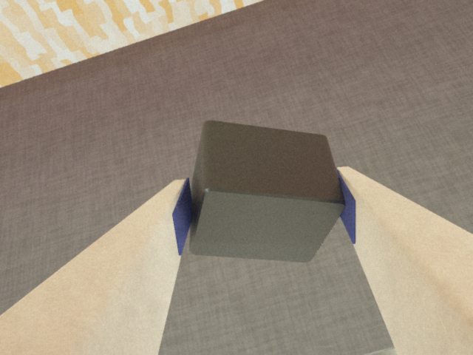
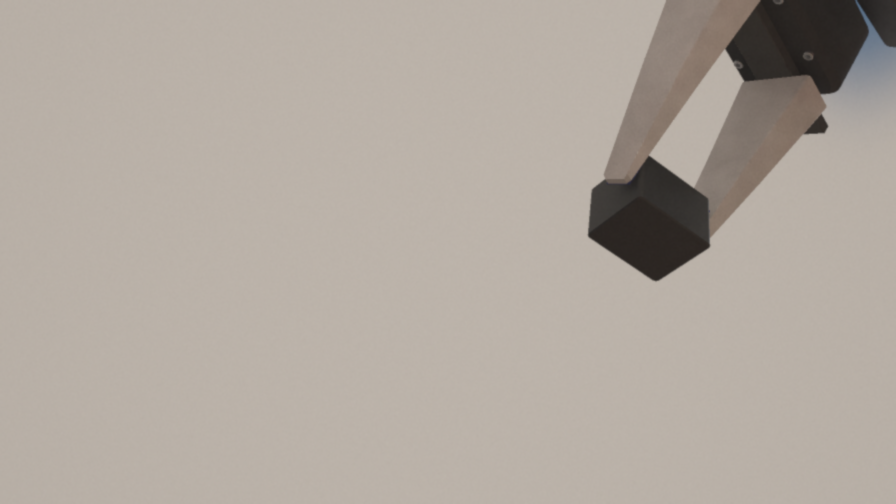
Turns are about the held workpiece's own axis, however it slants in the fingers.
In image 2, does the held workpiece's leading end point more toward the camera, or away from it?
toward
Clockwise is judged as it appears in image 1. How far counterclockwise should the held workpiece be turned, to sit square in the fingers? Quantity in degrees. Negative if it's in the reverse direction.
17.5
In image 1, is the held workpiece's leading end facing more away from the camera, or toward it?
away
